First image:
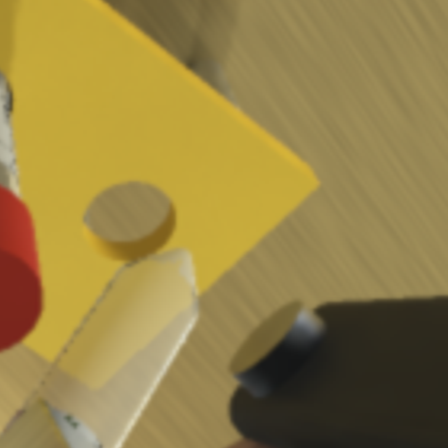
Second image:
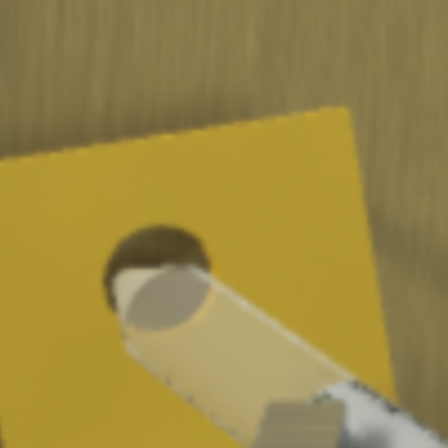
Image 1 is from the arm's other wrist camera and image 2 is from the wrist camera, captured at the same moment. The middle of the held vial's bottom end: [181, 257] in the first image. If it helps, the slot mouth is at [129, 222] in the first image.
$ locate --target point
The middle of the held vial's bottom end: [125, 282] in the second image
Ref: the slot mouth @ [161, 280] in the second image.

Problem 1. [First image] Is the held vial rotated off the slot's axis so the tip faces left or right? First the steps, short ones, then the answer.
Tip at [181, 257]
20 mm back along its center line: [113, 360]
If it were straight, that would be at [213, 368]
The difference has a component of 95.2 px left
At about 10.43 px/mm, that's 95.2 / 10.43 = 9.1 mm
Its back end leans asin(9.1 / 20) = 27° that way, so its tip points right
Answer: right
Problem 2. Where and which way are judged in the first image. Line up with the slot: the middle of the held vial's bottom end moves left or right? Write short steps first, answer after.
Tip at [181, 257], slot at [129, 222]
Gap along the axis ≈ 11.1 mm
Pushed straight in, it lands at [165, 205]
Its miss has a component of 39.5 px right
Scale that way ≈ 8.8 px/mm
Offset = 39.5 / 8.8 = 4.5 mm
Answer: left
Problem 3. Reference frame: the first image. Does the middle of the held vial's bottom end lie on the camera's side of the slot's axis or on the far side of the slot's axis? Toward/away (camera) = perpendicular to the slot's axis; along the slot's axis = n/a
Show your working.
Tip at [181, 257], slot at [129, 222]
Gap along the axis ≈ 11.1 mm
Pushed straight in, it lands at [165, 205]
Its miss has a component of 6.9 px towards the camera
Scale that way ≈ 7.35 px/mm
Offset = 6.9 / 7.35 = 0.9 mm
Answer: camera's side
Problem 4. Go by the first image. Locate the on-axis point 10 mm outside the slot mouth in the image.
[141, 269]
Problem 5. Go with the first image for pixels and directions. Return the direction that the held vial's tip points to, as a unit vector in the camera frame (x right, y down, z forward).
[0.44, -0.54, 0.72]
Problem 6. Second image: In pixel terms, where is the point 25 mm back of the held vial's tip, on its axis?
[271, 391]
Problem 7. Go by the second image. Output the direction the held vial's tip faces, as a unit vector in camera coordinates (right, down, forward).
[-0.67, -0.34, 0.66]
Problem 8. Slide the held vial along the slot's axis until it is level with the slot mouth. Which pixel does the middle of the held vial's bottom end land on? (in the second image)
[113, 271]
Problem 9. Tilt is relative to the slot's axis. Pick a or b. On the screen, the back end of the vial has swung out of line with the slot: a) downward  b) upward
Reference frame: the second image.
a
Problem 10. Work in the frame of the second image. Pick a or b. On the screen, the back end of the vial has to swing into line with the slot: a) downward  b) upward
b
